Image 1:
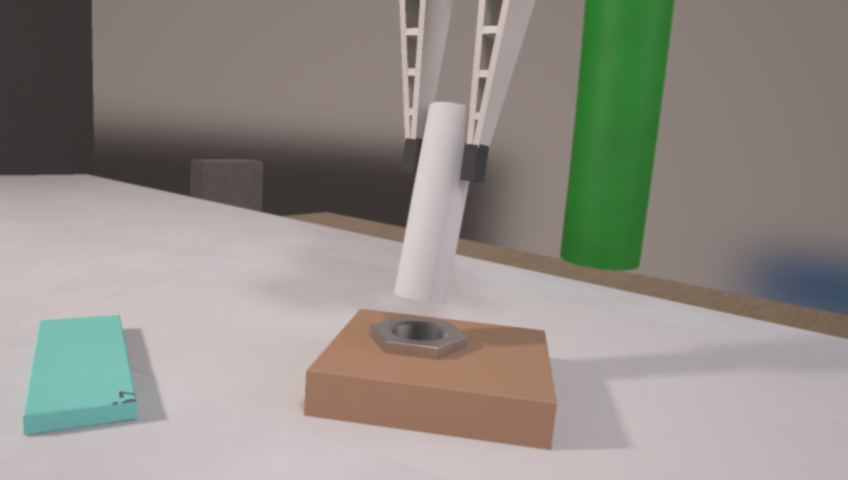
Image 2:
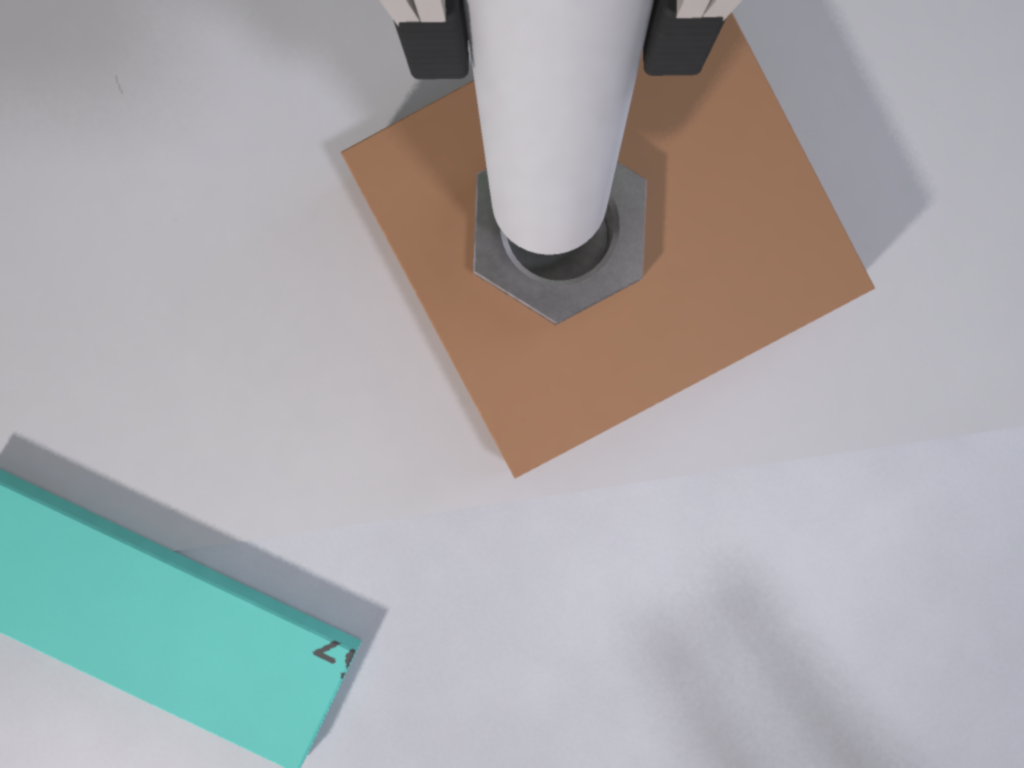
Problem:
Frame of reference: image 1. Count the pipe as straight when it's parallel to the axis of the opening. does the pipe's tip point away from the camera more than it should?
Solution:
no
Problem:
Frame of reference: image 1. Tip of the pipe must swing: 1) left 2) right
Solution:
2
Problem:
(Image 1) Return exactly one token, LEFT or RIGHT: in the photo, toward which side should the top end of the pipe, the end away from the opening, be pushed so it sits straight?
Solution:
LEFT
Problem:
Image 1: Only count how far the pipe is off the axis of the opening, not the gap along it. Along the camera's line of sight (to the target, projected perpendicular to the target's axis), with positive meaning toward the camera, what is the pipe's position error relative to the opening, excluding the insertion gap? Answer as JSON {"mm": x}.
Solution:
{"mm": -4}
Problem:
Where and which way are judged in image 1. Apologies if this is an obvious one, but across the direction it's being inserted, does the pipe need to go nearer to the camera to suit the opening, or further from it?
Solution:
nearer
